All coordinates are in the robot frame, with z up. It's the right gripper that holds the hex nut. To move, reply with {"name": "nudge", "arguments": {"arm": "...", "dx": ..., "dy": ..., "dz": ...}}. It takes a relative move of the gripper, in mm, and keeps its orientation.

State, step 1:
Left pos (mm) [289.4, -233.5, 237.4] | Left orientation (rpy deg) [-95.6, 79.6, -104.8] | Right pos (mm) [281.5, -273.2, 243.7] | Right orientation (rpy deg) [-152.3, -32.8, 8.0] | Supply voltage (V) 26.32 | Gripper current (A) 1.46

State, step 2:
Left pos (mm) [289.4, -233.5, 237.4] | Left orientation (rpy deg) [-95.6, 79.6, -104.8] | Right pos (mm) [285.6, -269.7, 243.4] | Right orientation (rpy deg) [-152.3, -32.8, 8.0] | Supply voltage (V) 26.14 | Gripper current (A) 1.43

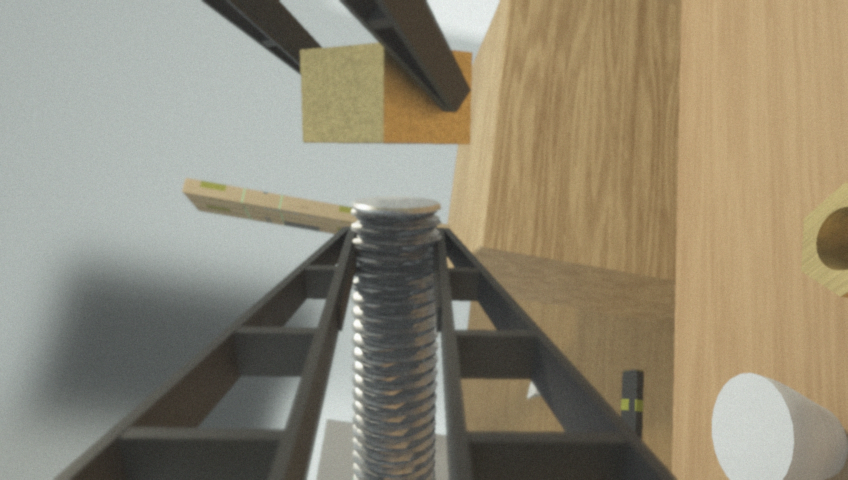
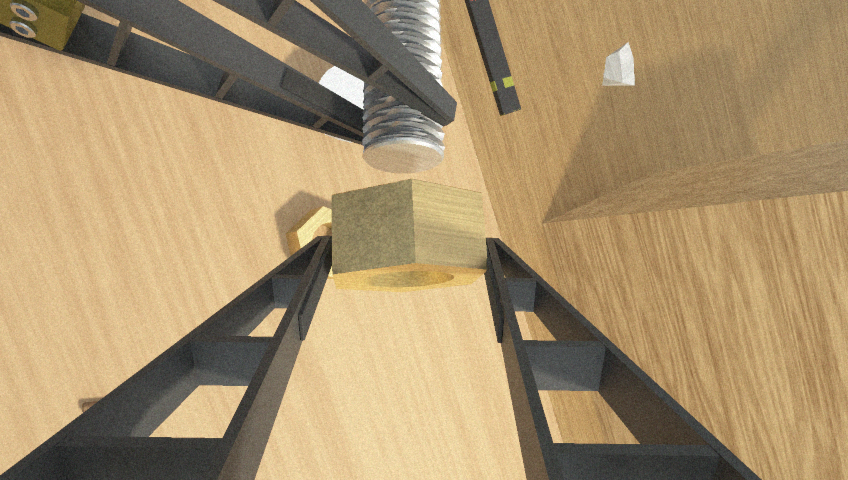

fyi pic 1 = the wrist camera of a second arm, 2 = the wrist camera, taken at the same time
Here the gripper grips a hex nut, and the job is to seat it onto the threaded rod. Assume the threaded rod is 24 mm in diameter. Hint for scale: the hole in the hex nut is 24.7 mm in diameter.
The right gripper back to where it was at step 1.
{"name": "nudge", "arguments": {"arm": "right", "dx": -4.1, "dy": -3.5, "dz": 0.3}}
